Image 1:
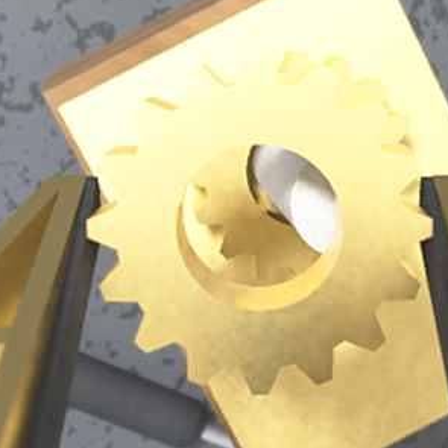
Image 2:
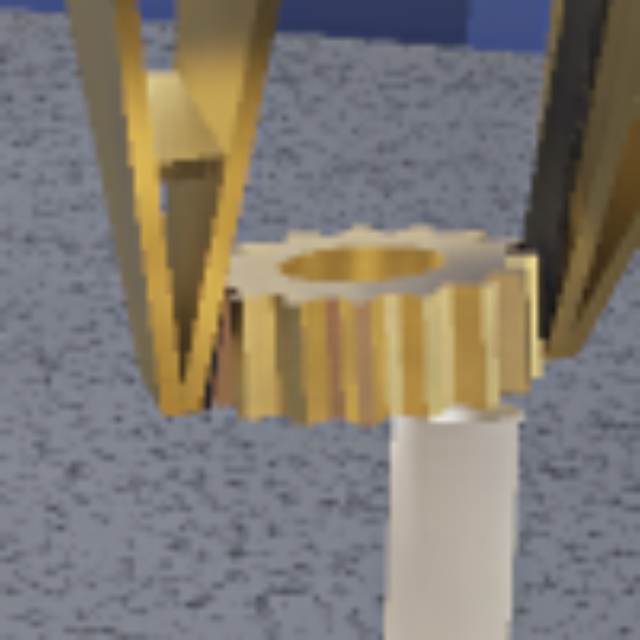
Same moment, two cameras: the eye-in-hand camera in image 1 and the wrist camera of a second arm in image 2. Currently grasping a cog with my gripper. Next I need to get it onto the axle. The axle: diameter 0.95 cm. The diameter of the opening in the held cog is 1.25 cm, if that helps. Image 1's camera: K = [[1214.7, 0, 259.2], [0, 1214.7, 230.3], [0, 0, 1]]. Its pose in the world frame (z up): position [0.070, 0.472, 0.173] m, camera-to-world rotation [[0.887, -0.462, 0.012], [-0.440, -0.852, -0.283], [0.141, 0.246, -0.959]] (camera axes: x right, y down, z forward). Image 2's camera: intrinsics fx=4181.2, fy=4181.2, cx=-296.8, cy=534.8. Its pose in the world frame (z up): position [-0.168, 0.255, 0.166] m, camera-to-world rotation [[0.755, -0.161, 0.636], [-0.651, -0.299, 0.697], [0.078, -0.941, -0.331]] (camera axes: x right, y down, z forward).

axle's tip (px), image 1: (346, 202)
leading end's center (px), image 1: (259, 211)
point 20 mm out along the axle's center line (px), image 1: (393, 238)
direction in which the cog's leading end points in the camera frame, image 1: [0.00, -0.15, 0.99]
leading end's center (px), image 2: (366, 382)
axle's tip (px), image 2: (456, 409)
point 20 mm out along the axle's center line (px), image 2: (468, 148)
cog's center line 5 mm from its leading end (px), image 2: (363, 317)
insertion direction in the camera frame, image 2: [0.00, 0.97, 0.25]
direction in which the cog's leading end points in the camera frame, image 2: [0.08, 0.96, 0.27]
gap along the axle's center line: 2.6 mm
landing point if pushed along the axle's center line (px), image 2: (364, 415)
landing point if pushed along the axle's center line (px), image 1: (257, 208)
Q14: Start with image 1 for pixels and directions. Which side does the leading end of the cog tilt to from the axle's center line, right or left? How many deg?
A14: right, 5°
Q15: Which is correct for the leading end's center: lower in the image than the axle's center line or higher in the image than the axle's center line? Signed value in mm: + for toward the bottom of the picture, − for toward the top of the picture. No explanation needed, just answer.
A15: 0.4
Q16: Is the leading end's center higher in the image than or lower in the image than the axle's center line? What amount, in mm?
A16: lower, 0.4 mm
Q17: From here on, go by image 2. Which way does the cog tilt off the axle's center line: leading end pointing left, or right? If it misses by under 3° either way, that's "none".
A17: right
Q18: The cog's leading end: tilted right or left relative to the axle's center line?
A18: right
